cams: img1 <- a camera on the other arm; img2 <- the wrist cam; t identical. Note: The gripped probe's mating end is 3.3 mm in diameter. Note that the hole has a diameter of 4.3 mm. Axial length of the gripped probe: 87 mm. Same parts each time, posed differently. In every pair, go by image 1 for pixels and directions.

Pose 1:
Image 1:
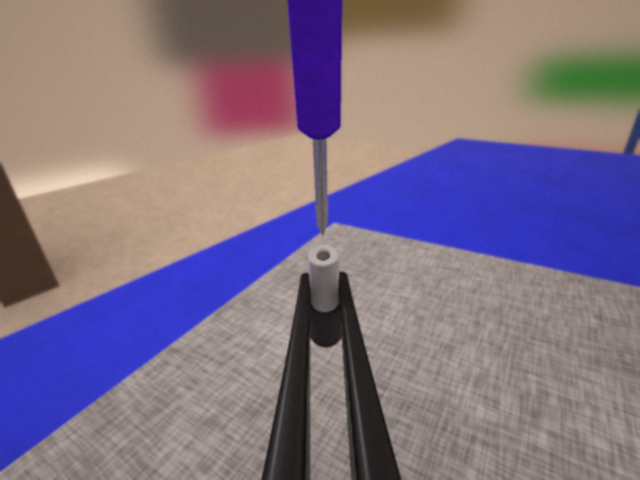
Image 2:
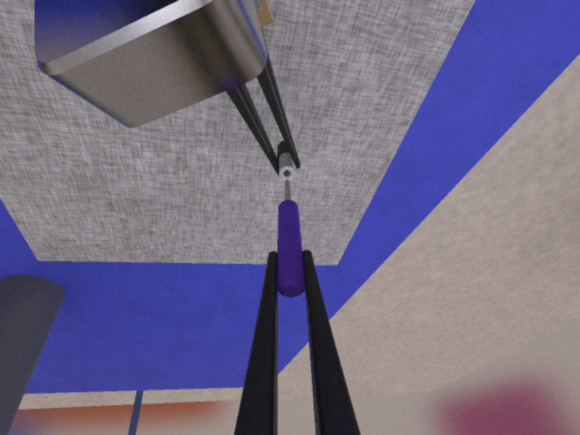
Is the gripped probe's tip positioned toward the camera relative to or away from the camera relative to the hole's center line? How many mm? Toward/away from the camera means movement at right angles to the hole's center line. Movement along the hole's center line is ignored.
0.0 mm

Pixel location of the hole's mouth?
(323, 254)

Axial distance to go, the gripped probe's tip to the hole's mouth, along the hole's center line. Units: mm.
7.8 mm

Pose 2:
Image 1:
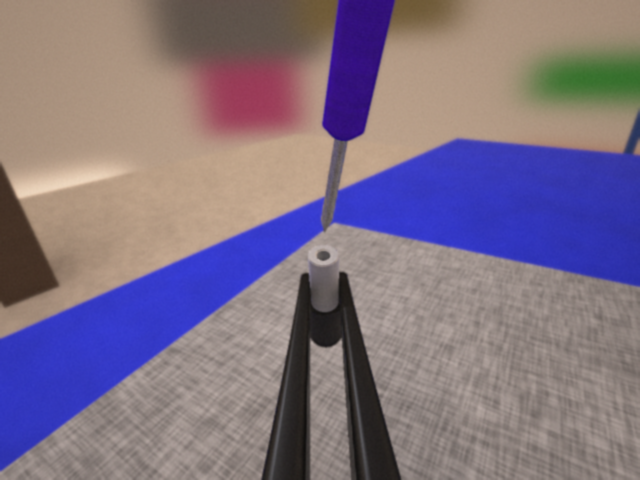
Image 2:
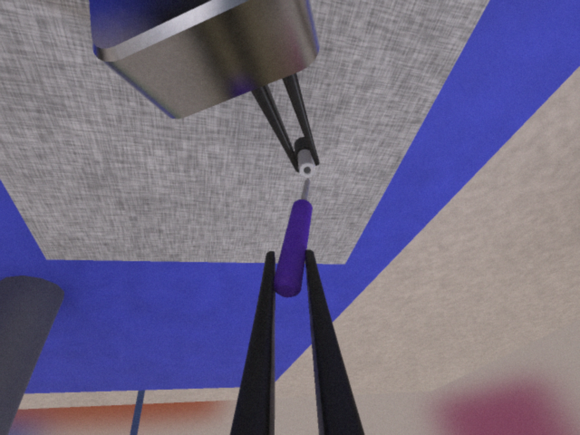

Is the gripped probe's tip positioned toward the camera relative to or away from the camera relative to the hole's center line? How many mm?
away, 1.3 mm

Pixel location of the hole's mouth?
(323, 254)

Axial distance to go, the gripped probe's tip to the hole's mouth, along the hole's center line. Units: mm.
7.8 mm

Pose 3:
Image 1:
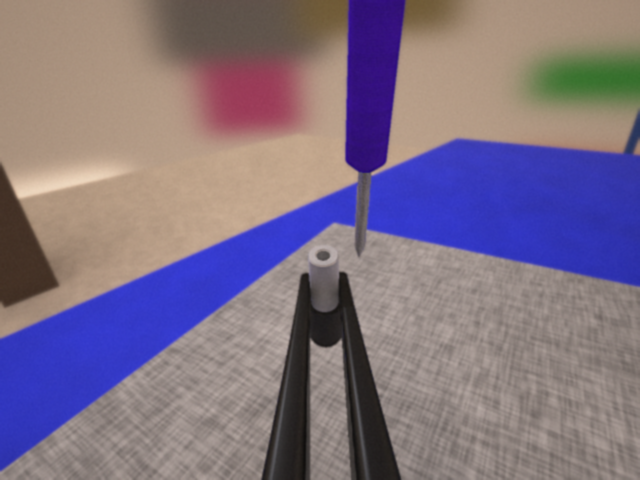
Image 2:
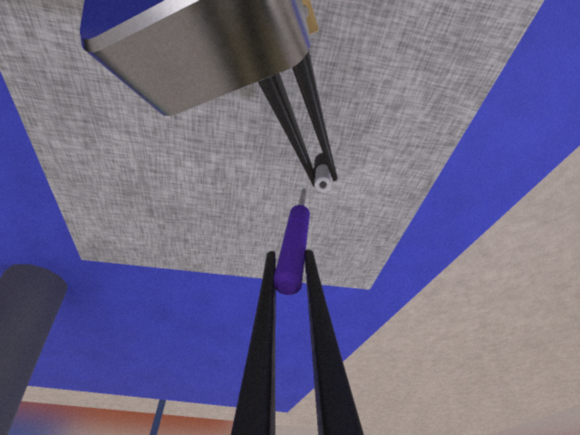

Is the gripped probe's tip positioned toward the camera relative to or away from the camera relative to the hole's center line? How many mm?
toward, 0.9 mm

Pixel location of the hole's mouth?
(323, 254)

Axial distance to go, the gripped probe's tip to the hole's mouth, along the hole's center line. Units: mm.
0.2 mm

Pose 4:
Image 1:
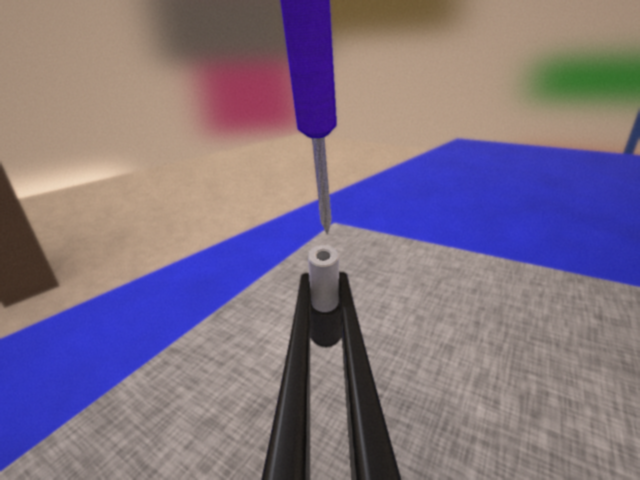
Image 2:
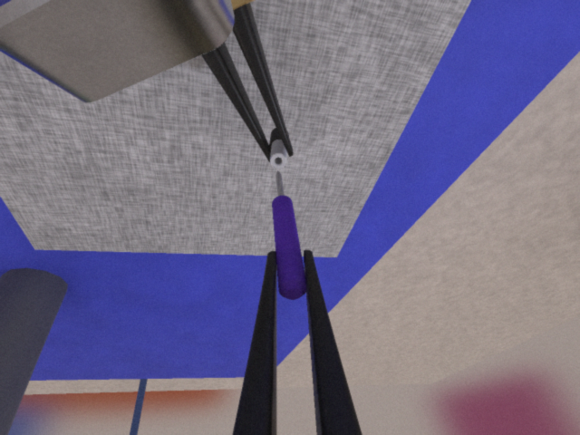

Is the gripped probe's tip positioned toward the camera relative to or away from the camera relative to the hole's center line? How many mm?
away, 3.3 mm

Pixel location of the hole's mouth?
(323, 254)

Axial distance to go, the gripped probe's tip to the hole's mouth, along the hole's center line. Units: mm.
5.2 mm

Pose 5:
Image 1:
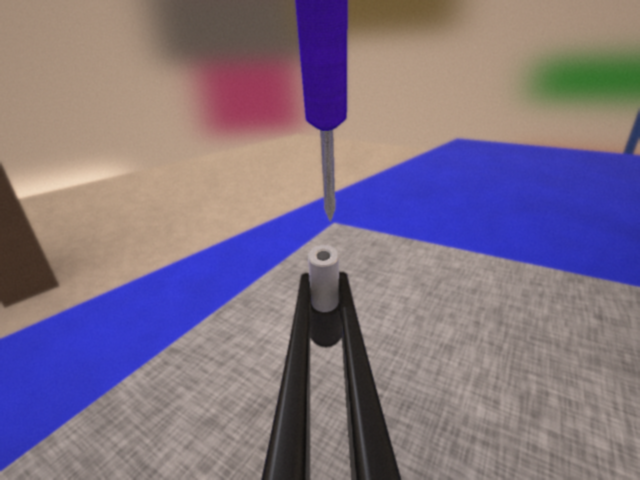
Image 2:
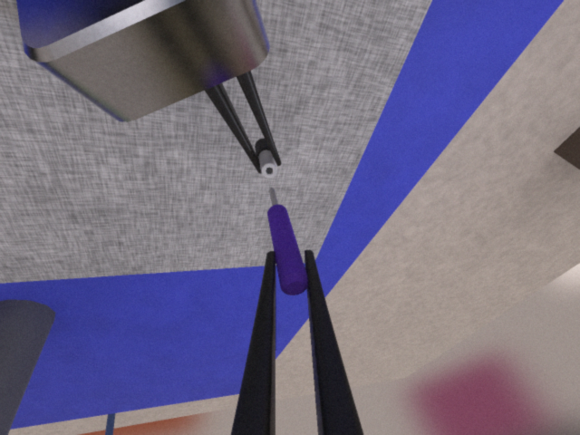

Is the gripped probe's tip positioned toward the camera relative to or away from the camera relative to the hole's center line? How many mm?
away, 6.2 mm

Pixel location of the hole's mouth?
(323, 254)

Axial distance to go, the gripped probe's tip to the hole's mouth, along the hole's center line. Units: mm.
8.0 mm
